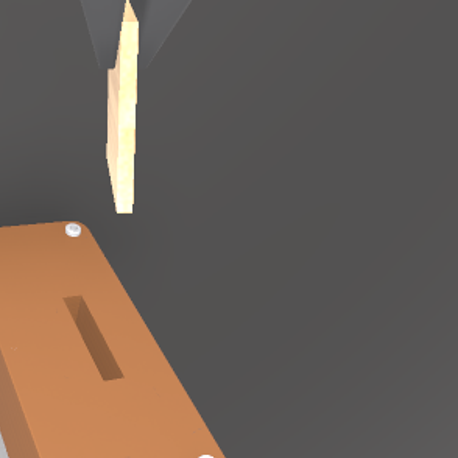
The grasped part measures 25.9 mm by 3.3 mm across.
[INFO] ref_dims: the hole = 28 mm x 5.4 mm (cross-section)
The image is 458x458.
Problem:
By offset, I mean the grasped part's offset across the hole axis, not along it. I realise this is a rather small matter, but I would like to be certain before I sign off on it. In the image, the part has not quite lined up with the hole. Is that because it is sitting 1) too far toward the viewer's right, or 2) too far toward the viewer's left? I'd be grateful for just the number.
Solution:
2

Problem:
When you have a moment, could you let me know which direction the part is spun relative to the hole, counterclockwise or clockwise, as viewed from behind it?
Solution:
Clockwise

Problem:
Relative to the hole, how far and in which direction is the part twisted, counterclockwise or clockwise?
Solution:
It's twisted 19° clockwise.

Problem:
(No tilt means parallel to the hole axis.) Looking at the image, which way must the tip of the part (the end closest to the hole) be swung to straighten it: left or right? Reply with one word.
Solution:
left

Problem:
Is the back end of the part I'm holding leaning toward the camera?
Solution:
No.

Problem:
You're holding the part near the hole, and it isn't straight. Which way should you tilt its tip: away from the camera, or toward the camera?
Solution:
away
